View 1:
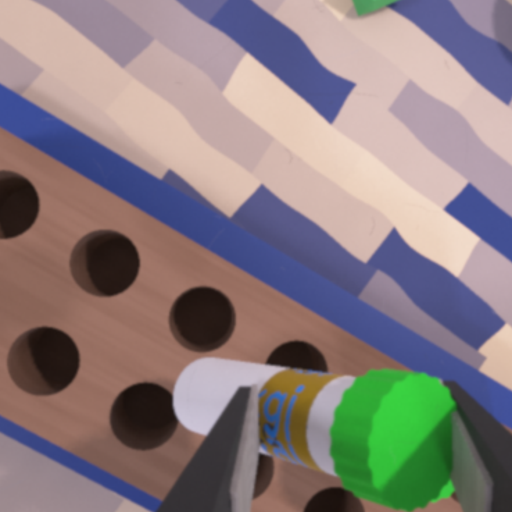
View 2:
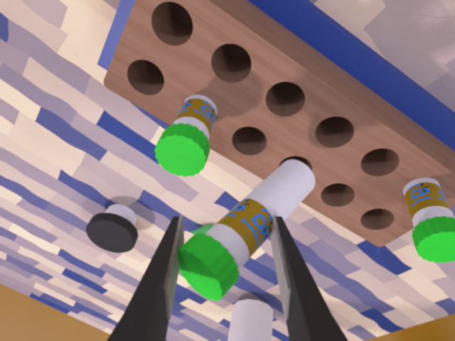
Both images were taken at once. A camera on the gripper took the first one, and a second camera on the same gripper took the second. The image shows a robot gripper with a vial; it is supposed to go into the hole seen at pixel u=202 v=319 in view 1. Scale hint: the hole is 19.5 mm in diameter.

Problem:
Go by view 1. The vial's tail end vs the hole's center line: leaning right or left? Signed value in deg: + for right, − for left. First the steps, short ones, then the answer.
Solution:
Tip at (205, 394)
50 mm back along its center line: (333, 423)
If it were straight, that would be at (204, 433)
The difference has a component of 131.7 px right
At about 5.25 px/mm, that's 131.7 / 5.25 = 25.1 mm
Its tail end leans asin(25.1 / 50) = 30° that way, so its tip points left
So: 30
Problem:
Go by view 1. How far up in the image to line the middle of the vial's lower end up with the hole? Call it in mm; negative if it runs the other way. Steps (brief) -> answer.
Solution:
Tip at (205, 394), hole at (202, 319)
Gap along the axis ≈ 26.7 mm
Pushed straight in, it lands at (205, 381)
Its miss has a component of 62.4 px down in the image
Scale that way ≈ 3.43 px/mm
Offset = 62.4 / 3.43 = 18.2 mm
So: 18.2
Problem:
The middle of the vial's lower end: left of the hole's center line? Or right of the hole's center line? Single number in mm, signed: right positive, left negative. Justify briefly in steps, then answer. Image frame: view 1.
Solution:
Tip at (205, 394), hole at (202, 319)
Gap along the axis ≈ 26.7 mm
Pushed straight in, it lands at (205, 381)
Its miss has a component of 3.0 px right
Scale that way ≈ 3.46 px/mm
Offset = 3.0 / 3.46 = 0.9 mm
So: 0.9
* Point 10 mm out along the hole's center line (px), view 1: (202, 320)
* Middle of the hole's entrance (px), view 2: (295, 169)
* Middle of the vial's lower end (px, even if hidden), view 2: (298, 175)
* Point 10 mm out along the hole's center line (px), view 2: (295, 180)
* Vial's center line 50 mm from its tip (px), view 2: (235, 238)
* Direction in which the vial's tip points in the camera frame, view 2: [0.63, -0.49, 0.60]
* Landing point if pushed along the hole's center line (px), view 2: (298, 143)
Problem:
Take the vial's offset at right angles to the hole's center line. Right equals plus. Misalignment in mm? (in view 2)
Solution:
1.8 mm
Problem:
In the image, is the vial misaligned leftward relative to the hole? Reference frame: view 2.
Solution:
No
